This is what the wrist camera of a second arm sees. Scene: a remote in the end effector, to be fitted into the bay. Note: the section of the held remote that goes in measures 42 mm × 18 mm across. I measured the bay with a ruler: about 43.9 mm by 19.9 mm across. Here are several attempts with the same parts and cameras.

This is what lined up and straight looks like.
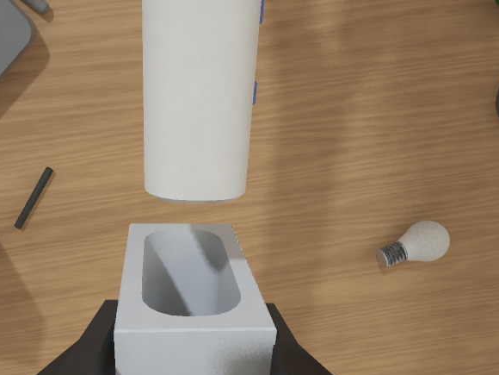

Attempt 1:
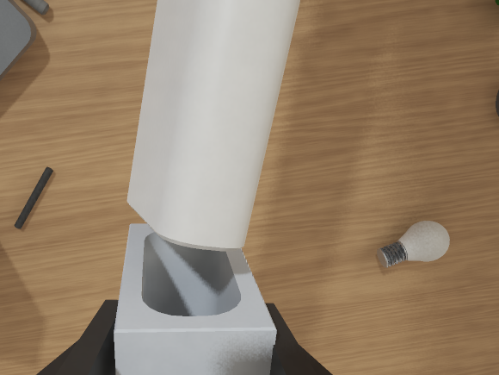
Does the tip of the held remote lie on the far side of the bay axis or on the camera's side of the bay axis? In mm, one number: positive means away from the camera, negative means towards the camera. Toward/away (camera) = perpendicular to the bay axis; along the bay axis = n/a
1.9

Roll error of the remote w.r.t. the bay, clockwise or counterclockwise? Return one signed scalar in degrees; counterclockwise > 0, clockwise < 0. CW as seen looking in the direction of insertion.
14

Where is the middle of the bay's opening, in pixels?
[186, 264]

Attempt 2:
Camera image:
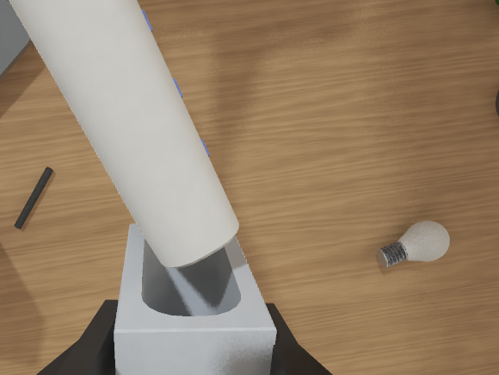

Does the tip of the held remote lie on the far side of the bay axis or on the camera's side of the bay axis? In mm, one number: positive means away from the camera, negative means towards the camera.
6.3

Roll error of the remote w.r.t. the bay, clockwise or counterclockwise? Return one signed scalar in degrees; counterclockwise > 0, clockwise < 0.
13

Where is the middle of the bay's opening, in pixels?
[186, 264]

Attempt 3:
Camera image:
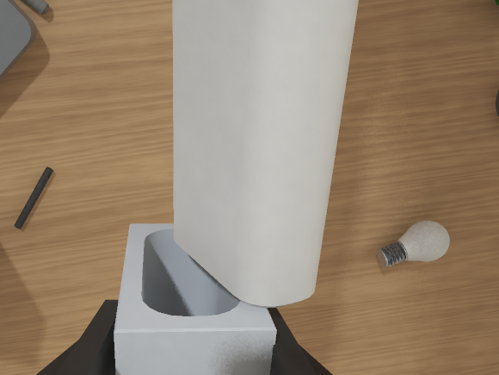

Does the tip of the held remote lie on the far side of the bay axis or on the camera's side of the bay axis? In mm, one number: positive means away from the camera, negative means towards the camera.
1.6

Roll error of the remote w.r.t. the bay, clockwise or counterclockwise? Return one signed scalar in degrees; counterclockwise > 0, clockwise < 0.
21

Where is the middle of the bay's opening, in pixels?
[186, 264]

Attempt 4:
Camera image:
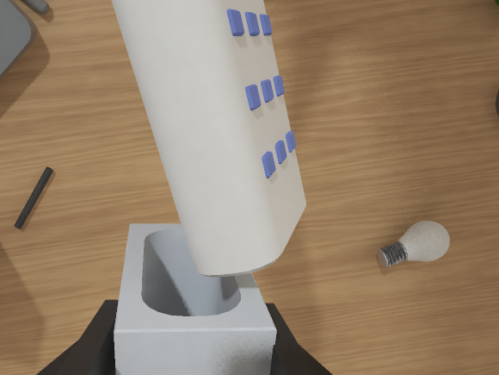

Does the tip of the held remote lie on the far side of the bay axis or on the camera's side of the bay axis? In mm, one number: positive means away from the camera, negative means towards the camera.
2.7

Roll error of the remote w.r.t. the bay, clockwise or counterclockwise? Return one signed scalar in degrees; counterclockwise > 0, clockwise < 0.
-27

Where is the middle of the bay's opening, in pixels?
[186, 264]

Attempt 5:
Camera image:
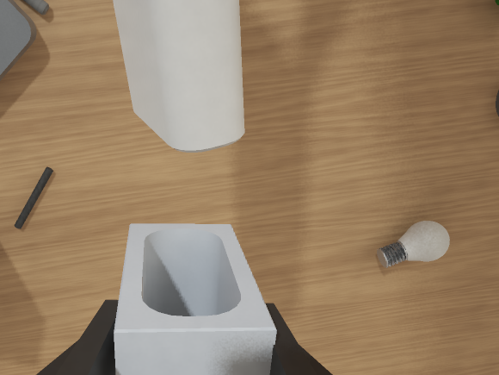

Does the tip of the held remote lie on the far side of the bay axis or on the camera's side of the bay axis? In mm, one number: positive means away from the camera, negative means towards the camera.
24.3

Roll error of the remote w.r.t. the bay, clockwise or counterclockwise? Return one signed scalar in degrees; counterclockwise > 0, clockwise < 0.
17

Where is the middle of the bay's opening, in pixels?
[186, 264]

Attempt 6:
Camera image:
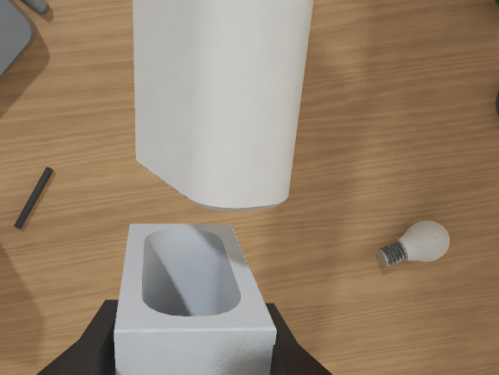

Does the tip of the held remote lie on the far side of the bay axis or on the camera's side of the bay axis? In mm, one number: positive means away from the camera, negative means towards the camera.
-4.6

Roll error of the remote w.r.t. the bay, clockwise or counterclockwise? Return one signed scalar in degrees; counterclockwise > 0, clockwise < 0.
20

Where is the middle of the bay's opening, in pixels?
[186, 264]

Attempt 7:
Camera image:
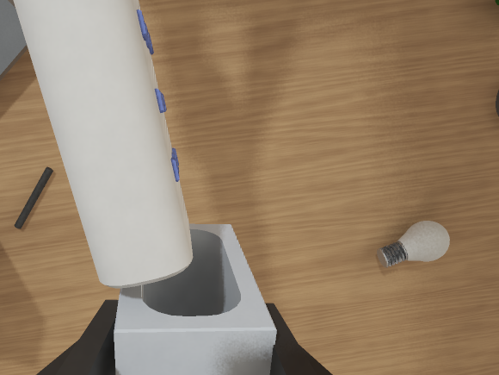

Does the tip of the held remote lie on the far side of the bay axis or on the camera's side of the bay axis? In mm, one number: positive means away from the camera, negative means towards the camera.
-2.2

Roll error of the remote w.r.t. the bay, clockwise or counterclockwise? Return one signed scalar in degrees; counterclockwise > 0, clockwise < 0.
-2

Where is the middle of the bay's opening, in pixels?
[186, 264]
